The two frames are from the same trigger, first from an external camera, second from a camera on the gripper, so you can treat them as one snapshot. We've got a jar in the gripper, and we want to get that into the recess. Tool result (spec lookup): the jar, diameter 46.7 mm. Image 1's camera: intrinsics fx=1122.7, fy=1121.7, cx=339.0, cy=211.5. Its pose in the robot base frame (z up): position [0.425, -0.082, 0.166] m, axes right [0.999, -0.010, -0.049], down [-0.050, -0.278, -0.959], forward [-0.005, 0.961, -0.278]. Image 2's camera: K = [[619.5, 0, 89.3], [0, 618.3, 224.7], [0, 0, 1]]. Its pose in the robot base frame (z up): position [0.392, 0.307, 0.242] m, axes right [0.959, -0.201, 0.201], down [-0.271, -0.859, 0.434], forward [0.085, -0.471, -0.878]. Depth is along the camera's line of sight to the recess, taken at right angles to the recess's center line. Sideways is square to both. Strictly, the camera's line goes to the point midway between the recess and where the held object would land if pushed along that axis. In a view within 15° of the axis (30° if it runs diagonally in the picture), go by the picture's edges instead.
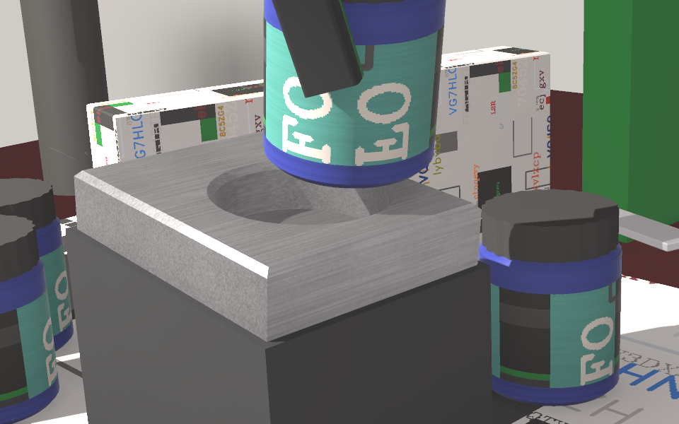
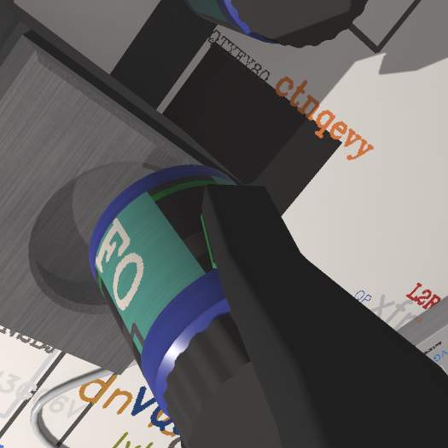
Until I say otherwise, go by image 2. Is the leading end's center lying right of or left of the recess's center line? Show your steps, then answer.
Leading end at [165, 233], recess at [115, 242]
Gap along the axis ≈ 9.3 mm
Pushed straight in, it lands at [153, 217]
Its miss has a component of 45.5 px right
Scale that way ≈ 3.42 px/mm
Offset = 45.5 / 3.42 = 13.3 mm
=> right
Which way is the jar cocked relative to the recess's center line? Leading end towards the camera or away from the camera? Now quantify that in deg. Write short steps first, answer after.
If it were straight, the jar would be seen about 39° from end-on
It's seen about 45° from end-on
Its tail end leans 45 - 39 = 6° away from the camera, so its leading end points towards the camera
=> towards, 6°
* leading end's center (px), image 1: [348, 153]
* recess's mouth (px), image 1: [301, 189]
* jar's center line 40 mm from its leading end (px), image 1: [354, 13]
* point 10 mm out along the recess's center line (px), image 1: [302, 155]
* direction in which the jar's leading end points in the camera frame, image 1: [-0.03, 0.89, 0.46]
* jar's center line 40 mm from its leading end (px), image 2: [235, 334]
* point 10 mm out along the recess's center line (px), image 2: [126, 260]
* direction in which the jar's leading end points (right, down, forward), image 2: [-0.31, -0.57, 0.76]
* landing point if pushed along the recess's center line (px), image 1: [347, 185]
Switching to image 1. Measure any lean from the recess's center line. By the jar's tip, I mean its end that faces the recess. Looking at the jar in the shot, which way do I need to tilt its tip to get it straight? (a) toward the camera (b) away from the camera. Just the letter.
a
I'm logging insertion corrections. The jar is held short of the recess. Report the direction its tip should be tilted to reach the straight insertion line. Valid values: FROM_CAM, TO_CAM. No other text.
TO_CAM
